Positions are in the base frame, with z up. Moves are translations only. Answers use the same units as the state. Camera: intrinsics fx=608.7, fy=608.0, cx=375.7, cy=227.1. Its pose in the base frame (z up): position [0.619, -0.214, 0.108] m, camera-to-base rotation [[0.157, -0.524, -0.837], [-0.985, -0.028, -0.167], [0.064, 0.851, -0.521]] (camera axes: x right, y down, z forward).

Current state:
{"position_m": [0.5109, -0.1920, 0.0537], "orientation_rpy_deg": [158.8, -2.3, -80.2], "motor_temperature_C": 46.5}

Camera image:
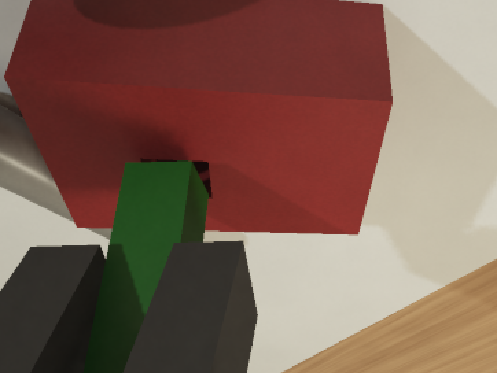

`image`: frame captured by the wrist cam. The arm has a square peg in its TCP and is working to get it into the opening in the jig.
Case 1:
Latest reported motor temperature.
46.5 C

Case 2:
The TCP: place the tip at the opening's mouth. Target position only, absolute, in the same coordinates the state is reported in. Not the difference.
[0.5067, -0.1931, 0.0505]

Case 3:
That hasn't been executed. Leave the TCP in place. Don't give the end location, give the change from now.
[0.0000, 0.0000, 0.0000]
